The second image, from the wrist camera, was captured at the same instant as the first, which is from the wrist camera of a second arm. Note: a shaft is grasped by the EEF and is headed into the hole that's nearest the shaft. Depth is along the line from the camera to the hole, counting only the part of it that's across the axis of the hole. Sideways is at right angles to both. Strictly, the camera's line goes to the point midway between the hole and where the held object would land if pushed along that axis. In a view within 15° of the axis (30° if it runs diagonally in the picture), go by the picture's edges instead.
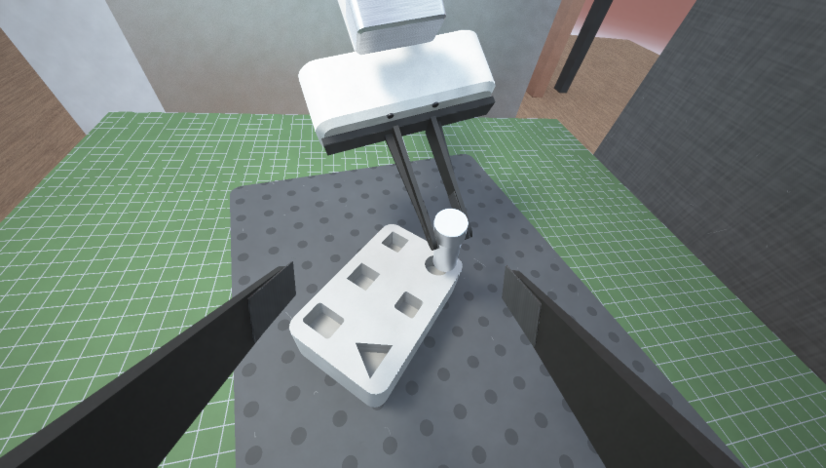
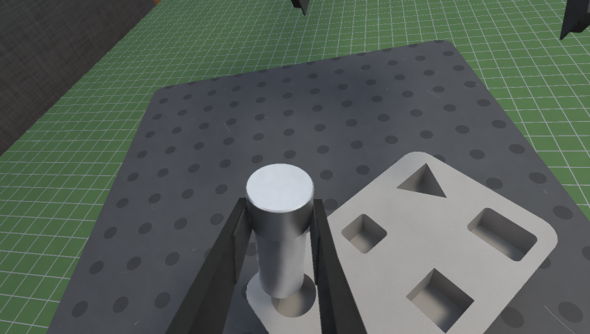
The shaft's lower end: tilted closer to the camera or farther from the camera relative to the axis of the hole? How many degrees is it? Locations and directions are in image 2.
Closer, 1 degree
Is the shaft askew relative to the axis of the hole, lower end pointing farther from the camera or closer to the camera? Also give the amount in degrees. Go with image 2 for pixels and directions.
Closer, 1 degree
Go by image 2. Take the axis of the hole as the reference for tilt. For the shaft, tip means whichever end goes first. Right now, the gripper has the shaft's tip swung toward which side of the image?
Left
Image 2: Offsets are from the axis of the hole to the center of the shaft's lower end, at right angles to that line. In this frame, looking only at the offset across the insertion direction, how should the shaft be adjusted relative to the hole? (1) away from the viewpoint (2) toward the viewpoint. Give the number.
2
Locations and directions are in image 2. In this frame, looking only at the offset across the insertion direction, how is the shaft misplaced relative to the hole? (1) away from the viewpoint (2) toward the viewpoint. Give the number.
1
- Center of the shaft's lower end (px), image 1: [444, 261]
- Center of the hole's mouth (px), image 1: [436, 265]
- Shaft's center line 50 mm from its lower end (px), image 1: [450, 229]
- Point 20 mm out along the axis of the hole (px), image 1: [441, 251]
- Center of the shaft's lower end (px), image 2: [281, 277]
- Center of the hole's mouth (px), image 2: [293, 293]
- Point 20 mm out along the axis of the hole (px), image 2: [285, 275]
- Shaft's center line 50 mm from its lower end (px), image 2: [280, 204]
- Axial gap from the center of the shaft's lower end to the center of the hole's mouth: 10.1 mm
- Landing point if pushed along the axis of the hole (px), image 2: [285, 285]
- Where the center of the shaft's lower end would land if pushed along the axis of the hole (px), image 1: [442, 267]
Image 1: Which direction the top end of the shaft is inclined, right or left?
It is inclined to the left.
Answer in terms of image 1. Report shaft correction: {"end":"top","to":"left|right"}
{"end":"top","to":"right"}
